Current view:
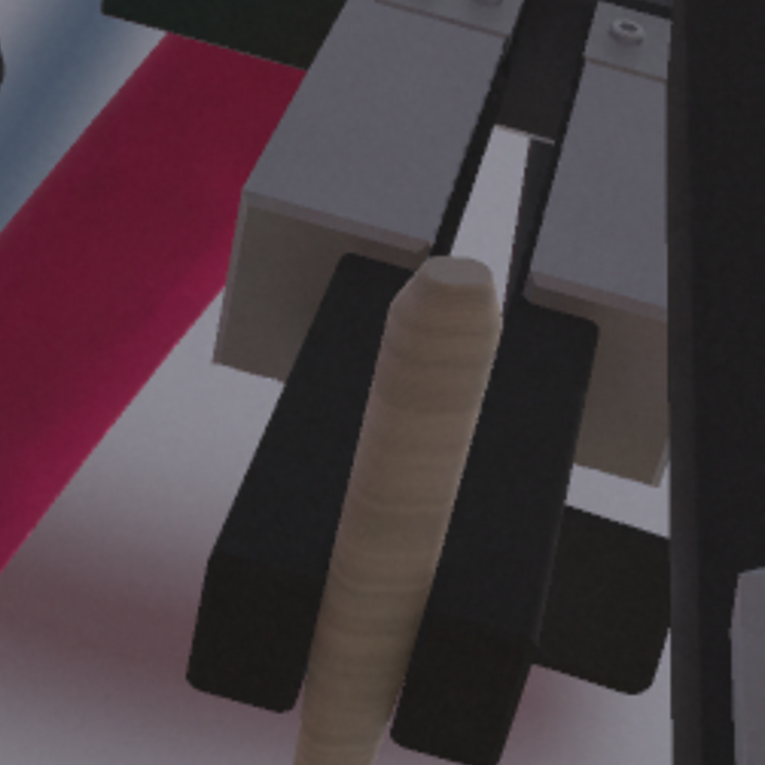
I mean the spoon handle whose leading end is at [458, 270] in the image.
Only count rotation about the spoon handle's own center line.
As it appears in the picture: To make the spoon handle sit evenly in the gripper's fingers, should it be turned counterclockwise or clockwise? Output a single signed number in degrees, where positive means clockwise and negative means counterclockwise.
22
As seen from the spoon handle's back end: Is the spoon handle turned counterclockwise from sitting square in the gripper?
No
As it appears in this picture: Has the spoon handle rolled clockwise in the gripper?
No
